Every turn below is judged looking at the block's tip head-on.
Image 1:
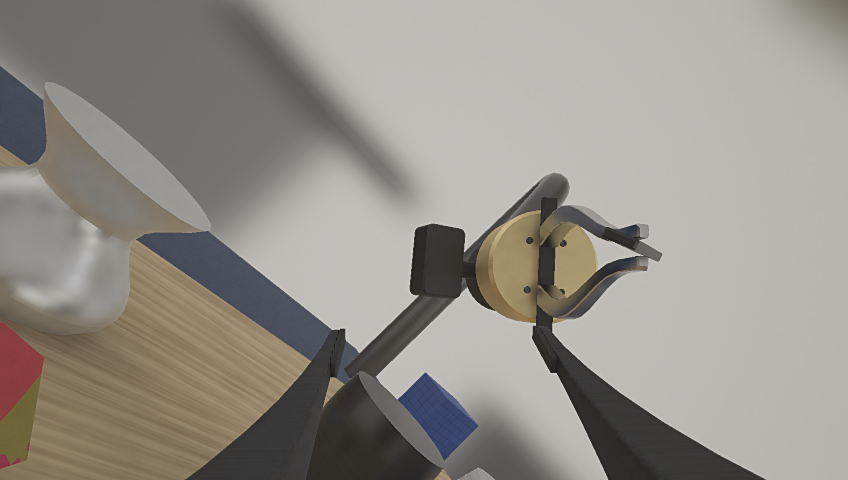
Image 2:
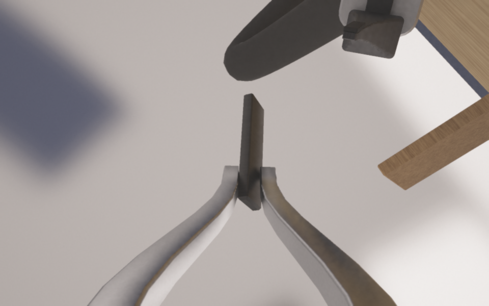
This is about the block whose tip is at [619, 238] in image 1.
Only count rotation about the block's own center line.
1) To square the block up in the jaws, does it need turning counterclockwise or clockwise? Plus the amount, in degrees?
24° counterclockwise

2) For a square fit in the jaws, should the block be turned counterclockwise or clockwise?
counterclockwise
